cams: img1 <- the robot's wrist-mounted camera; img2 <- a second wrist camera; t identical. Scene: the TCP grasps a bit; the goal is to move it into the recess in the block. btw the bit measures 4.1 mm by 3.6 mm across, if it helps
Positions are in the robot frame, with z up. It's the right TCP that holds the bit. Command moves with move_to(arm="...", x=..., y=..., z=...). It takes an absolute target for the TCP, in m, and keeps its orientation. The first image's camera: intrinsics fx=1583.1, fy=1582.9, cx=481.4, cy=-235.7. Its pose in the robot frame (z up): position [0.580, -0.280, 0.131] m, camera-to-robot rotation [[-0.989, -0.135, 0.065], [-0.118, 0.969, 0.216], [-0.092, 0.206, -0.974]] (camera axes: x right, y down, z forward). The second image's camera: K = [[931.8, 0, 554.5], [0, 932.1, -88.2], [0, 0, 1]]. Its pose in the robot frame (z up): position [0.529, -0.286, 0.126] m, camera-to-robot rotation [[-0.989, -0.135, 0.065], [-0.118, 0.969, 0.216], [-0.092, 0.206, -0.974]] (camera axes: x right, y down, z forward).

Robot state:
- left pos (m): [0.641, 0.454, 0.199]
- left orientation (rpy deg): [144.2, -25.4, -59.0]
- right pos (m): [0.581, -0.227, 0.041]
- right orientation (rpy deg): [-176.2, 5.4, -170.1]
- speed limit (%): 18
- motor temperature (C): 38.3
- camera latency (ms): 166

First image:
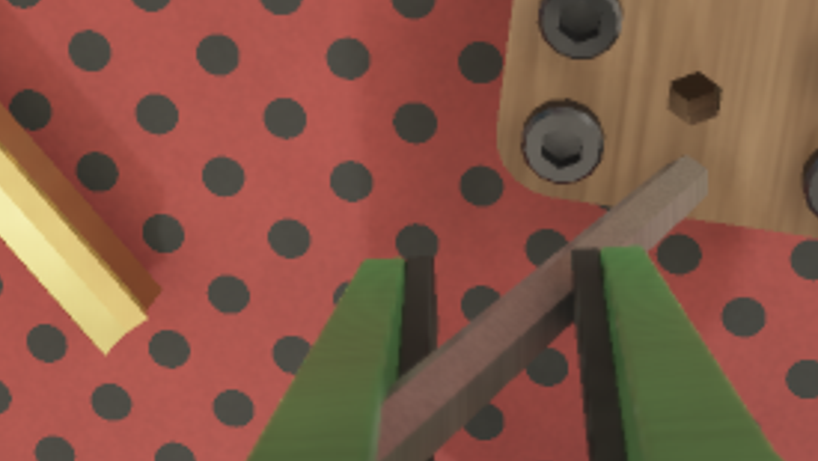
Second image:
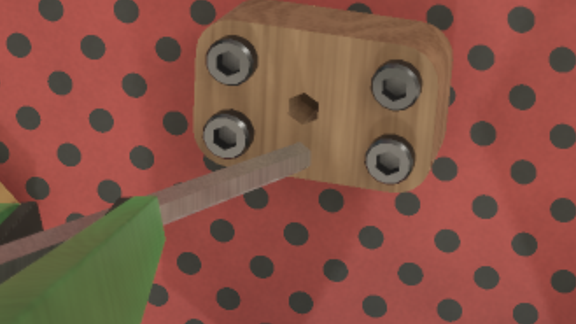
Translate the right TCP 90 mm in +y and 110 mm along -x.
move_to(arm="right", x=0.471, y=-0.137, z=0.041)
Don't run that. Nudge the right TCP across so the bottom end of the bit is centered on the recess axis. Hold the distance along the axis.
move_to(arm="right", x=0.581, y=-0.234, z=0.041)
